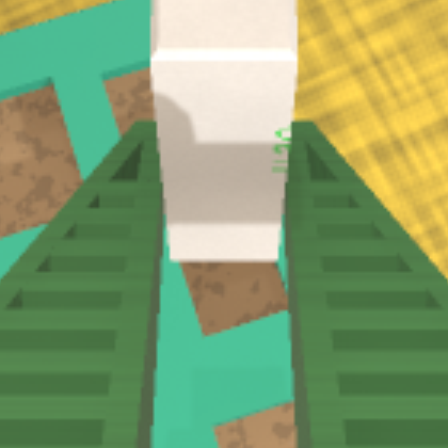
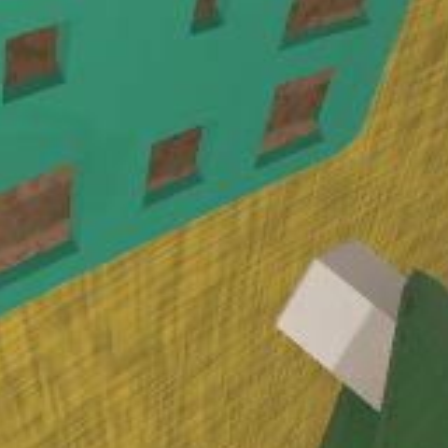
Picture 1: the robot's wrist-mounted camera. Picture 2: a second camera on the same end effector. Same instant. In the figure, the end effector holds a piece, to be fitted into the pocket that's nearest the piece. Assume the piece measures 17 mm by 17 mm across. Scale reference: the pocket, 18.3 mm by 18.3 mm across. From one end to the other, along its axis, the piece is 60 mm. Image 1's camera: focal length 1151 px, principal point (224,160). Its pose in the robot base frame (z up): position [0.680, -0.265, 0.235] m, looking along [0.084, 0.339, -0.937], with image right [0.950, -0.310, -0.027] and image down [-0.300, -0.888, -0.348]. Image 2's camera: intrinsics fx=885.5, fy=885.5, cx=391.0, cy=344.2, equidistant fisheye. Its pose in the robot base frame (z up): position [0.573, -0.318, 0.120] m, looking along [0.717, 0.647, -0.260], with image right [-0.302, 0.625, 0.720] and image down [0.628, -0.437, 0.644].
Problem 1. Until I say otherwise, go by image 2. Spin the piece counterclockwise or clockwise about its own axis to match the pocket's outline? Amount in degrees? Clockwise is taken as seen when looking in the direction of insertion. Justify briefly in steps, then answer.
Across its tip, its midline runs from (296,307) to (331,249)
Matched to the pocket, that would run from (302,302) to (325,253)
So it's rolled about 18° clockwise
Answer: 18° counterclockwise
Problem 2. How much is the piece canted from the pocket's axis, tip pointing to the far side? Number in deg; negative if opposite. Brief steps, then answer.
Tip at (313,278)
10 mm back along its center line: (352,310)
If it were straight, that would be at (349,311)
The difference has a component of 2.1 px to the far side
At about 1.65 px/mm, that's 2.1 / 1.65 = 1.3 mm
Its back end leans asin(1.3 / 10) = 7° that way, so its tip points to the near side
Answer: -7
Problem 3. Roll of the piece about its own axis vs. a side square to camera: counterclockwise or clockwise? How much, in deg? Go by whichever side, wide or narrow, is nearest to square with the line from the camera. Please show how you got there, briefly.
Across its tip, its midline runs from (296,307) to (331,249)
Square to the camera, that would run from (289,308) to (338,248)
So it's rolled about 29° counterclockwise
Answer: 29° counterclockwise
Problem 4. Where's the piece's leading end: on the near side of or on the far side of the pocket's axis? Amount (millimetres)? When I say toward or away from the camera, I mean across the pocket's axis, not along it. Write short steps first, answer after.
Image 2: tip at (313,278), pocket at (179,163)
Image 1: tip at (224,215), pocket at (234,278)
Let g be the gap along the axis, d the offset away from image 2's camera, and s the offset downward in image 2
s ≈ -0.8 mm
In image 2 it looks 34.3 mm out along the axis: 0.84 g + 0.55 d = 34.3
In image 1 it looks 10.4 mm out along the axis: 0.25 g + 0.8 d - 0.55 s = 10.4
Solving: g = 41.1 mm, d = -0.4 mm
Answer: 0.4 mm to the near side
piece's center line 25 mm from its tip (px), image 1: (224,140)
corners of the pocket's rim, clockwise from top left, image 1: (175,250), (263,222), (293,307), (203,337)
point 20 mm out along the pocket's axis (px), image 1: (231,251)
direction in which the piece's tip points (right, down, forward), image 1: [0.00, 0.47, 0.88]
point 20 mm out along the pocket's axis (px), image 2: (240,218)
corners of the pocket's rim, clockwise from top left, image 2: (151,143), (219,118), (204,181), (141,209)
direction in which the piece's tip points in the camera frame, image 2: [-0.77, -0.63, 0.13]
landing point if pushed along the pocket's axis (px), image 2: (181,160)
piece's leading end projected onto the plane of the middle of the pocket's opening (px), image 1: (229,278)
